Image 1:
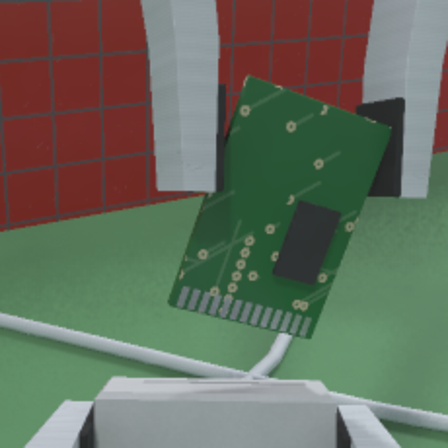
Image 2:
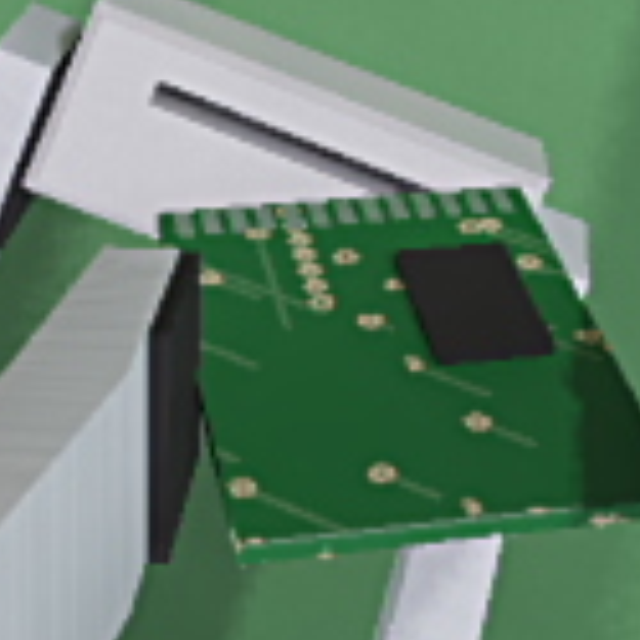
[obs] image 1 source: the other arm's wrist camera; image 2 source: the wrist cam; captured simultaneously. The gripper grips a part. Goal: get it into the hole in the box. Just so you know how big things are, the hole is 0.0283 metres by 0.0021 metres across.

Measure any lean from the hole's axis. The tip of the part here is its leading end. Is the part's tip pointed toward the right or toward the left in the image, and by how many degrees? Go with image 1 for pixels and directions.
Toward the left, 19°
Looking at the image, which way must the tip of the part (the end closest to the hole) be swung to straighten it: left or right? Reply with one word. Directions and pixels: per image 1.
right
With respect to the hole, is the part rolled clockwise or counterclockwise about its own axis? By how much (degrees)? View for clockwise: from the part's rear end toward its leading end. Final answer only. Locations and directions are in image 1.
22° counterclockwise
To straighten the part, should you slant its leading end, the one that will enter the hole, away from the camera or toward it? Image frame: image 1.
toward
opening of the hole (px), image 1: (224, 382)
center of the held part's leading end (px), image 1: (240, 322)
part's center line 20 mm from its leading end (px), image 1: (280, 214)
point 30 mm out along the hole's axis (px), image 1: (227, 210)
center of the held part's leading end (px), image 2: (340, 206)
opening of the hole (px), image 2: (317, 157)
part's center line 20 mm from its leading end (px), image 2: (397, 350)
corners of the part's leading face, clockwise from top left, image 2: (156, 211), (518, 183), (517, 201), (156, 230)
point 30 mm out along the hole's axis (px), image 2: (293, 253)
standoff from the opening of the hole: 10.7 mm
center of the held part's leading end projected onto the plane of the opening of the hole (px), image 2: (346, 174)
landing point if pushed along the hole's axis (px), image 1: (239, 383)
